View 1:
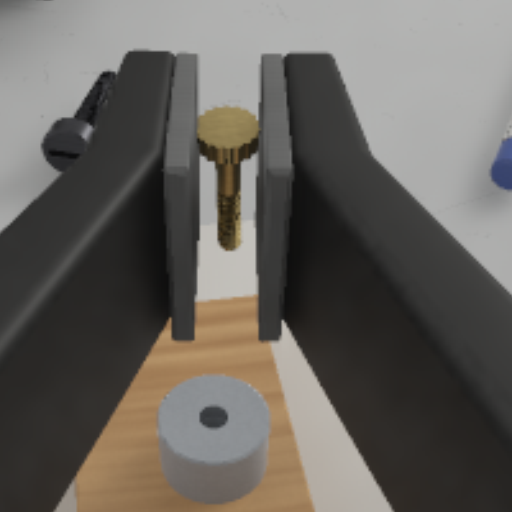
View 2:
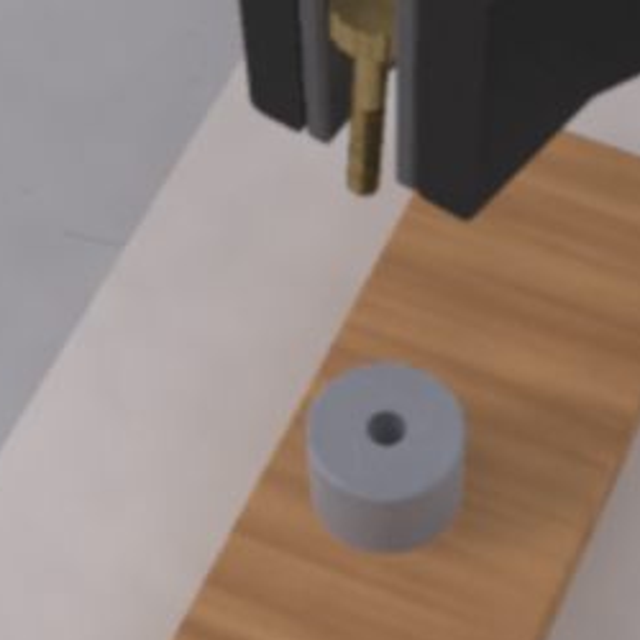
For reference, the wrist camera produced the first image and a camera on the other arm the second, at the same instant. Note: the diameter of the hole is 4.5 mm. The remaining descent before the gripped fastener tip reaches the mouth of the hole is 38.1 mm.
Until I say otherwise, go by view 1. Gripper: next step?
Tilt the gripped fastener's top 5° farther from the camera, pivoting on its tip. Move the gripped fastener 2 mm left. Then push it straight in.
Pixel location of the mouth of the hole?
(213, 417)
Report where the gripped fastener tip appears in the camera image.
(229, 242)
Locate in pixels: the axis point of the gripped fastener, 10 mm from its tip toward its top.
(228, 186)
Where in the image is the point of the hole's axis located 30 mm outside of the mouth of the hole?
(212, 288)
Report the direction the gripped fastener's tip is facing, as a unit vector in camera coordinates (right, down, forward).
[0.01, 0.81, 0.59]
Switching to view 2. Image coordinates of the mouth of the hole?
(386, 428)
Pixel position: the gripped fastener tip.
(363, 185)
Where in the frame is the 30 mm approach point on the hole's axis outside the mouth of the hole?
(385, 253)
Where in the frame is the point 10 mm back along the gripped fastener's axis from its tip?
(369, 97)
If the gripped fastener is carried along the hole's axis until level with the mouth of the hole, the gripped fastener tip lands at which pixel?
(368, 421)
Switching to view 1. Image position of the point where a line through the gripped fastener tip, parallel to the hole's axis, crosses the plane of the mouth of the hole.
(227, 415)
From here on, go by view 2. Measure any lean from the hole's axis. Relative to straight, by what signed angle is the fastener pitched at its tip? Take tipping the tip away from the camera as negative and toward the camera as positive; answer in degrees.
+4°
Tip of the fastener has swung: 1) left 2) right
1
